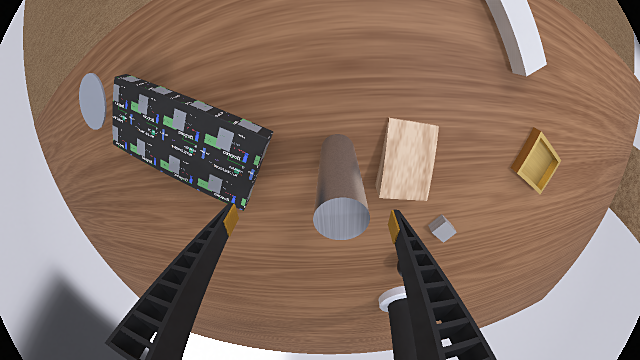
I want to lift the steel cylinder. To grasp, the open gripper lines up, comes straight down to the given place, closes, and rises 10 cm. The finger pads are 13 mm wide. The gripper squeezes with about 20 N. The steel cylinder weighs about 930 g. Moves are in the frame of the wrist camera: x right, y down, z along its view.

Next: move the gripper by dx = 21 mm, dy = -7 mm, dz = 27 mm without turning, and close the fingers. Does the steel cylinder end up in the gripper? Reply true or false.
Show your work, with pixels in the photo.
Open fingertips: (274, 198) and (403, 202)
Their height above the table: 87 mm
Way in: clear.
The fingers overlap it by 28 mm from their tips.
Width at the pads: 35 mm
Once gripped, the pads press on it head-on.
Weight: about 930 g
Center of mass: (339, 175), 5 mm horizontally from the middle of where it's gripped
The pads can hold that.
Answer: true
